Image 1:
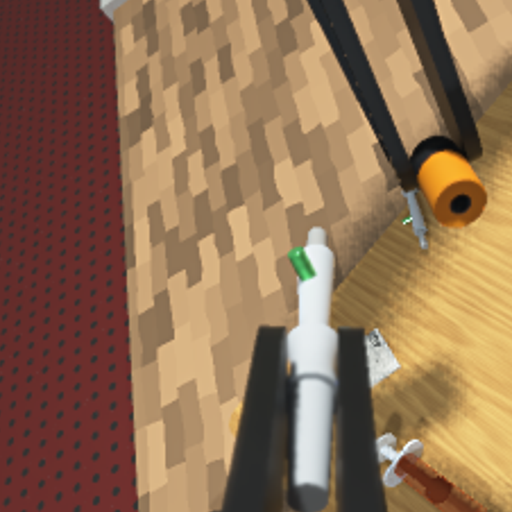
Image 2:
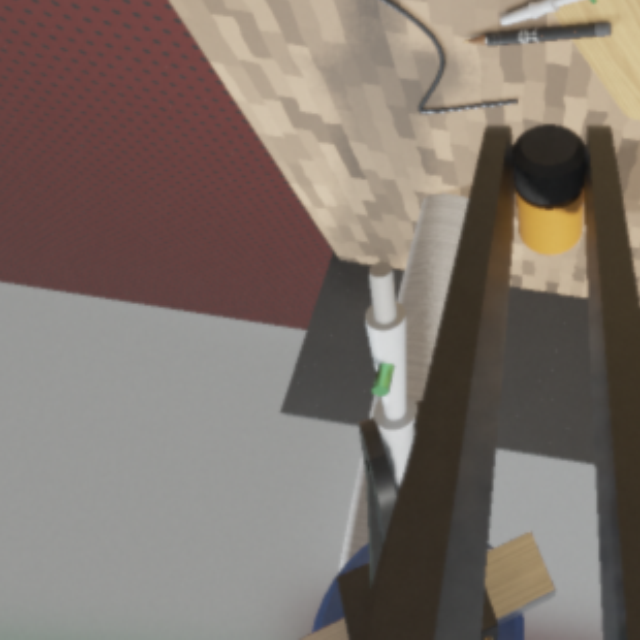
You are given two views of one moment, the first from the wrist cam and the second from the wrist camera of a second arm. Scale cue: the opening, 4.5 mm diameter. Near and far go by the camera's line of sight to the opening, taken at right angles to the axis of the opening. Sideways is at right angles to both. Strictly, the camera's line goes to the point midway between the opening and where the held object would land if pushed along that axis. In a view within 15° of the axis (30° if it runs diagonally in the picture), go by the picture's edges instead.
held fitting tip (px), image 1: (317, 235)
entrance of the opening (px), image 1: (460, 204)
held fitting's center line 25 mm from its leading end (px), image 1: (315, 288)
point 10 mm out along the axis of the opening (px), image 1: (473, 227)
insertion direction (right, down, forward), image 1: [-0.15, -0.65, 0.74]
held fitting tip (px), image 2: (380, 269)
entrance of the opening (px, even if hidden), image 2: (550, 229)
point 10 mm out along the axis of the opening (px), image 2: (551, 258)
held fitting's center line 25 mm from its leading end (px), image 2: (389, 352)
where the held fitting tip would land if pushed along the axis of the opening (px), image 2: (380, 267)
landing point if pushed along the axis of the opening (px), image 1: (317, 234)
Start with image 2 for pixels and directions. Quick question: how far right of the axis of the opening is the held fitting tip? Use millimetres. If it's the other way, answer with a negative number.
-32.5
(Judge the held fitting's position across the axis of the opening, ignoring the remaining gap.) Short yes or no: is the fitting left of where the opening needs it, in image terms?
Yes
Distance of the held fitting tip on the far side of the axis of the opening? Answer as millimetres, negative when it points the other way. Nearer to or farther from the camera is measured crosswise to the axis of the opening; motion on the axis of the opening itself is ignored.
-1.2
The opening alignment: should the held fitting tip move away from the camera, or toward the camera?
away
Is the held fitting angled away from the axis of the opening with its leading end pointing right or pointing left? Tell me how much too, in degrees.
7° right
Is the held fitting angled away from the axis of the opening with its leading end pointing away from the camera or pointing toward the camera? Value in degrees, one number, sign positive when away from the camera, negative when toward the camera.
9
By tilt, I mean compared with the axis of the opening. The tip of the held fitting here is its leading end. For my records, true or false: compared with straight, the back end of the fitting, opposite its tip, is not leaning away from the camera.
True
